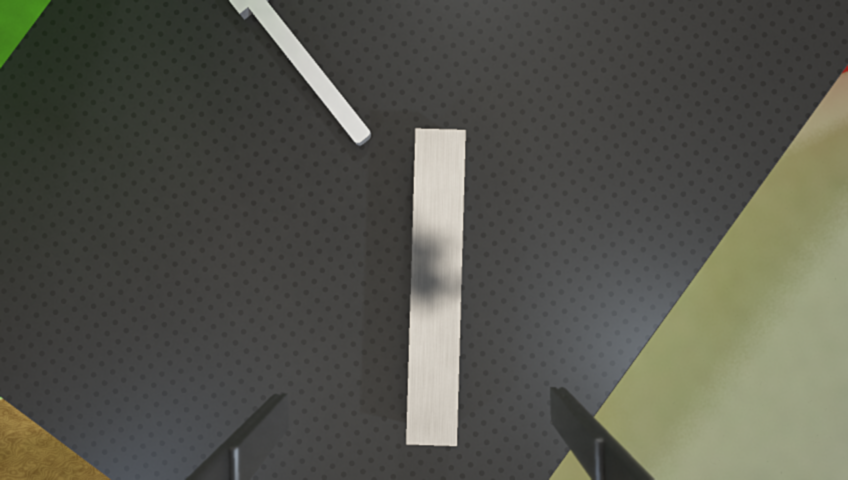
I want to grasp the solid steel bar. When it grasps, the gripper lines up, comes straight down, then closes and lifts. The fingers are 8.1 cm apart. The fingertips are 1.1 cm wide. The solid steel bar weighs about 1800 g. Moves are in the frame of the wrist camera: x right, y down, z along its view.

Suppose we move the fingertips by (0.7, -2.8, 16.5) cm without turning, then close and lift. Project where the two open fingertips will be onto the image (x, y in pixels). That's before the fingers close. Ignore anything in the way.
(375, 273) and (486, 271)

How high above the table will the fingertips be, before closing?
1.2 cm

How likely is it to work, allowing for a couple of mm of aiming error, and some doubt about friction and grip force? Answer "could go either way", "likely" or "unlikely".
could go either way

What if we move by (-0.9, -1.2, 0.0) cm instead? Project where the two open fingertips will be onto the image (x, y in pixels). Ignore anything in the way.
(261, 372) and (522, 366)

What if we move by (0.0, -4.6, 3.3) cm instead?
(317, 257) and (523, 252)

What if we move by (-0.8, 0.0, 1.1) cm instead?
(275, 396) and (514, 390)

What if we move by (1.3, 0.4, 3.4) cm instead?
(351, 383) and (556, 378)

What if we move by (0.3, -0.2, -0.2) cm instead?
(297, 405) and (562, 398)

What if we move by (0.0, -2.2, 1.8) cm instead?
(305, 326) and (534, 321)
